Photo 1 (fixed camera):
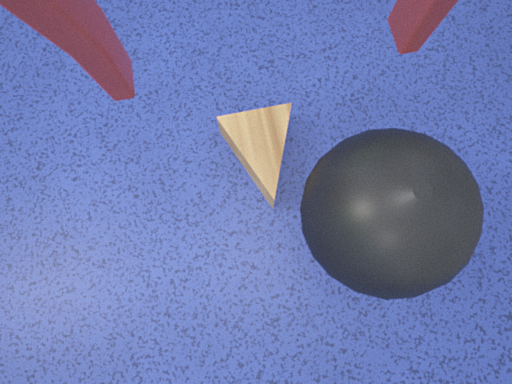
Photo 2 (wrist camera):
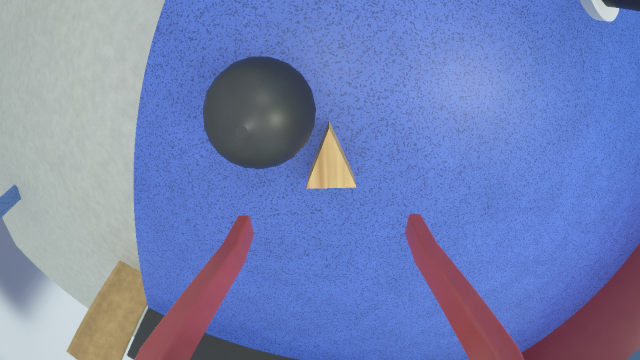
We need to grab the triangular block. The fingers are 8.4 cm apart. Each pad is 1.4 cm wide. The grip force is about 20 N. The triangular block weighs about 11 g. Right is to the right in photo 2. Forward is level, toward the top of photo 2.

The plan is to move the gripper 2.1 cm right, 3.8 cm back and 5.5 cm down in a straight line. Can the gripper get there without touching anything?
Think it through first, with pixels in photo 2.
Path of the gripper's tip: [329, 226] to [354, 216]
Height above the table: 8.0 cm to 2.5 cm
Nothing is in the way.
Answer: Yes
